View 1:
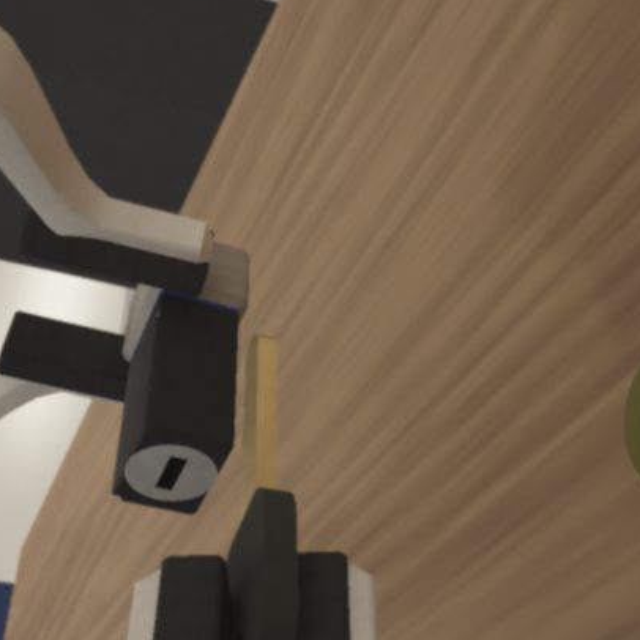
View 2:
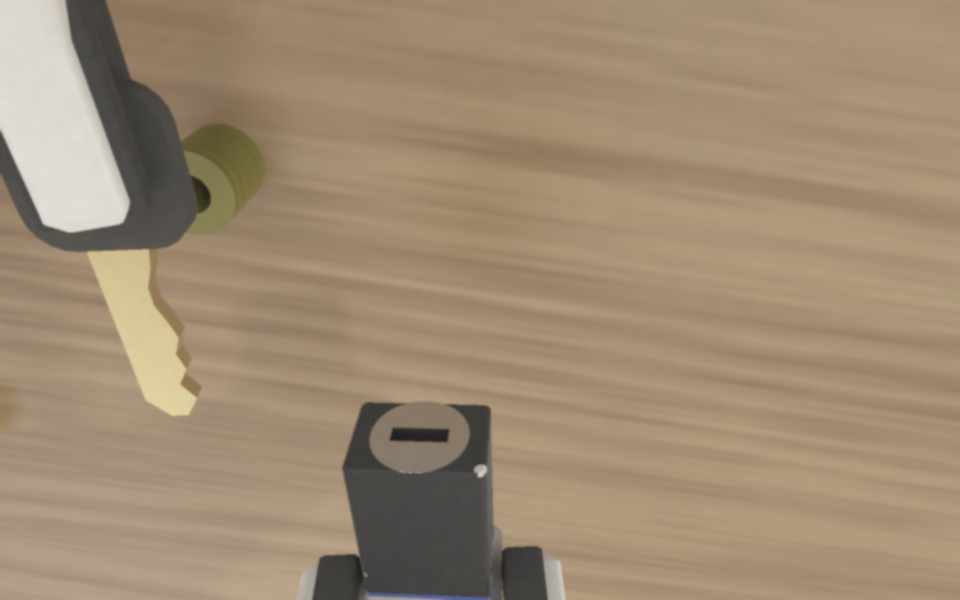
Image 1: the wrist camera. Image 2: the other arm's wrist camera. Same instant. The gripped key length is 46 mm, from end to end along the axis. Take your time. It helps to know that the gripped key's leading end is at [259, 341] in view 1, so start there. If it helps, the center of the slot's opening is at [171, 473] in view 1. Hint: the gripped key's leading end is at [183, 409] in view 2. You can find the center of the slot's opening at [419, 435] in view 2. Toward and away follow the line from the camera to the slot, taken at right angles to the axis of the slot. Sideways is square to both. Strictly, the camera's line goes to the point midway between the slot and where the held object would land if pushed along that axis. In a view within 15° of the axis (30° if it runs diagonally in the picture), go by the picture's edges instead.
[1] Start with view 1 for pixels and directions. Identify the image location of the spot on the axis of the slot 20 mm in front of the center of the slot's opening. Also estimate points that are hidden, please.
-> [159, 598]

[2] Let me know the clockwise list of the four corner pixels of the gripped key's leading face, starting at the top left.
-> [253, 333], [270, 336], [266, 348], [248, 345]

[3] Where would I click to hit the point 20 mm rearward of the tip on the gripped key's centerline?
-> [257, 470]

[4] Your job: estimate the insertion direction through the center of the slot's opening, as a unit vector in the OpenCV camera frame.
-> [-0.03, -0.62, 0.79]

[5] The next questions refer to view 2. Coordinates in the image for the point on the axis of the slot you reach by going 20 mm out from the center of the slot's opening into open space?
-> [407, 316]

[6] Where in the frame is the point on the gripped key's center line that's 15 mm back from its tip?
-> [152, 323]

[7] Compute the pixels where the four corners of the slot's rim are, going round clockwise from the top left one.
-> [392, 427], [449, 428], [447, 442], [389, 441]

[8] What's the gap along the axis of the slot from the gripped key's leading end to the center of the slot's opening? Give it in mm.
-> 2.3 mm

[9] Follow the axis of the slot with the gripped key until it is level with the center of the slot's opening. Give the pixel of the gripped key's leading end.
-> [187, 421]

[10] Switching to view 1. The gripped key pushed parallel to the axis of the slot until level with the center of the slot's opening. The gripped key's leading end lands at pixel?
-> [259, 328]

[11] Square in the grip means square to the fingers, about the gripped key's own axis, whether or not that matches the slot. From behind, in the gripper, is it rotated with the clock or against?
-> with

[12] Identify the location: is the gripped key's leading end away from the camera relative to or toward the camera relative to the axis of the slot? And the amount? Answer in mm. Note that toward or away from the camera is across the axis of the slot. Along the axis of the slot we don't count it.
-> 32.2 mm toward

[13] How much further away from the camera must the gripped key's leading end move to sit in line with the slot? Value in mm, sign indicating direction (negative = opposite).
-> 32.2

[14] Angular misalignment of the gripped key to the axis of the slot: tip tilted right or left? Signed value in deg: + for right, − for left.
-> 0.0

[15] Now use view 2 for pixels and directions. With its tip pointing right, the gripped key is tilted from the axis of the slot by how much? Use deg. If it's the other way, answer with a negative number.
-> 0.0

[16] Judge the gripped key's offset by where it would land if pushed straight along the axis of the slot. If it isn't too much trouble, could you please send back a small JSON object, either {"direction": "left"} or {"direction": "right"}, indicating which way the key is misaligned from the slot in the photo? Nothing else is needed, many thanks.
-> {"direction": "left"}

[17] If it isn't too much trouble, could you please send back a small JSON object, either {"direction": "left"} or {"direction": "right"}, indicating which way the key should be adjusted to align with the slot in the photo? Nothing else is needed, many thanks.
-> {"direction": "right"}
